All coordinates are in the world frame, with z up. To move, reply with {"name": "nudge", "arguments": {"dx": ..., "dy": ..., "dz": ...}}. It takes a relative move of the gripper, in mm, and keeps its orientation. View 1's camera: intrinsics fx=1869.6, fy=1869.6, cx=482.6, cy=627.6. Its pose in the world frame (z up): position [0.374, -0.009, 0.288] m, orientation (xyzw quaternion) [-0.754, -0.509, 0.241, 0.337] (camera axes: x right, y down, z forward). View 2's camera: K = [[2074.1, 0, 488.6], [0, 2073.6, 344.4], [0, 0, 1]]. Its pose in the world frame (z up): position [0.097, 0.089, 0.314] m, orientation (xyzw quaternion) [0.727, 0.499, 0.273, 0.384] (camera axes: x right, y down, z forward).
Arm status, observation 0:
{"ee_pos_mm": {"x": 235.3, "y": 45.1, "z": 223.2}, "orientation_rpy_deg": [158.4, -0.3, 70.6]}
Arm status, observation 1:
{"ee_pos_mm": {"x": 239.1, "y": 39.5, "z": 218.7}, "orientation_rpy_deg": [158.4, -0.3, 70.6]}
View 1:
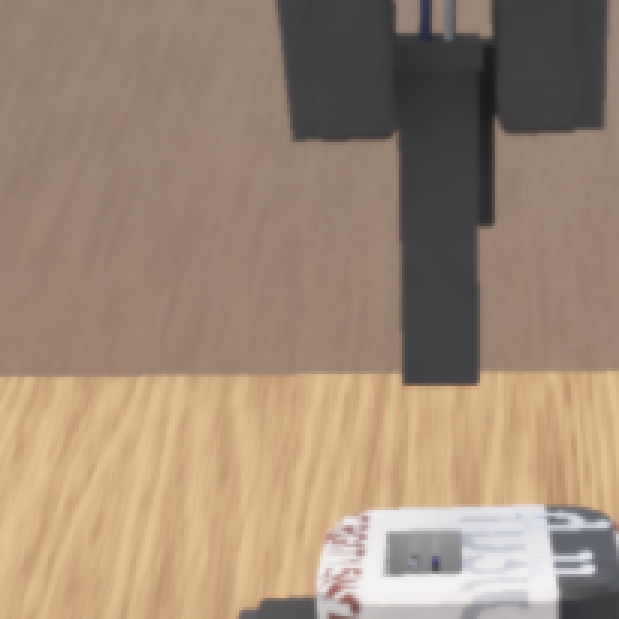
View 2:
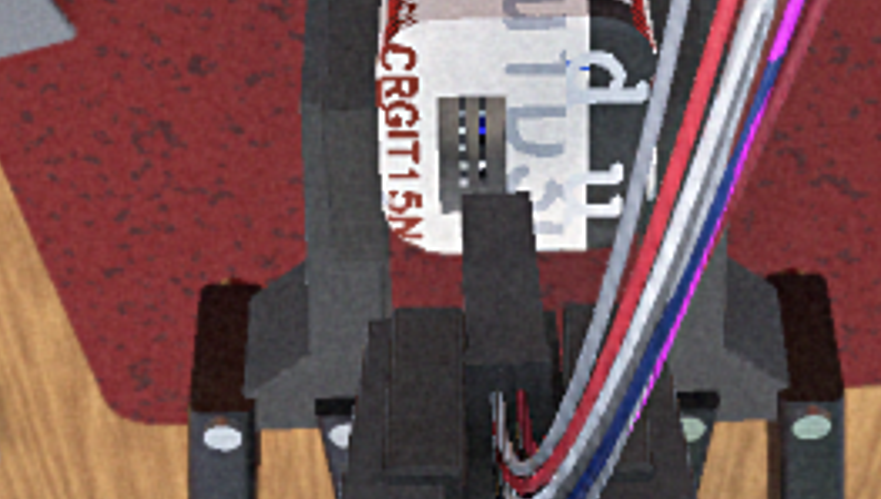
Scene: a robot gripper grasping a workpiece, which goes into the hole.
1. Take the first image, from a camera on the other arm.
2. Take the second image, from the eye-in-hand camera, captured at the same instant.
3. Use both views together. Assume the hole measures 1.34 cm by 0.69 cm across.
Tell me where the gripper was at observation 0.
{"x": 235.3, "y": 45.1, "z": 223.2}

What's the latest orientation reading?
[158.4, -0.3, 70.6]

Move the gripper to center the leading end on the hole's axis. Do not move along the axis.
{"name": "nudge", "arguments": {"dx": -1.2, "dy": -1.8, "dz": -0.2}}
